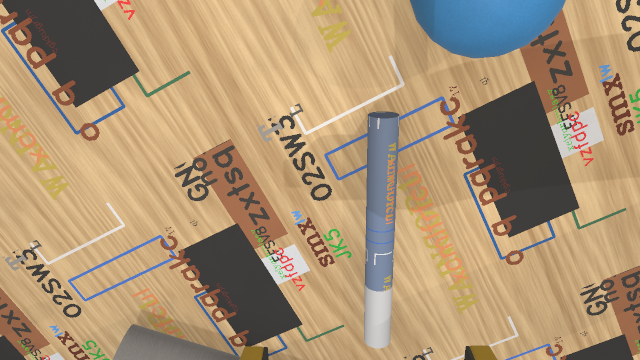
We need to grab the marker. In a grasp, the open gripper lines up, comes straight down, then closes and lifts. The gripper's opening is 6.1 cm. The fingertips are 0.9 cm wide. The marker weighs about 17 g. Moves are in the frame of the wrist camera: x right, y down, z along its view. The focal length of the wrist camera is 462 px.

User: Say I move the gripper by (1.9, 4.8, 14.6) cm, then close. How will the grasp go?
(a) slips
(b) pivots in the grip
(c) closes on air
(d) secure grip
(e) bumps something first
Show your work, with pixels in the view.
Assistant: Open fingertips: (325, 345) and (422, 344)
Their height above the table: 0.4 cm
Way in: clear.
Between the pads: nothing. They close 0.3 cm to the side of it.
Answer: c

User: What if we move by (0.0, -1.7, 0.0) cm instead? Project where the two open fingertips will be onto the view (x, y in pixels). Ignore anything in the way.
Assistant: (269, 303) and (464, 302)

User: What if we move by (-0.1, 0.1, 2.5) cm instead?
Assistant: (274, 335) and (441, 334)

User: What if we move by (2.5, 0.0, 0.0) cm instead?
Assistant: (346, 358) and (543, 357)

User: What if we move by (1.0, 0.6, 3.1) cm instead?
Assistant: (304, 341) and (465, 340)

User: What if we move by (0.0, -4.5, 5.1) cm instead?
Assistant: (282, 206) and (426, 204)

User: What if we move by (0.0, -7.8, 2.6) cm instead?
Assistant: (276, 120) and (442, 117)
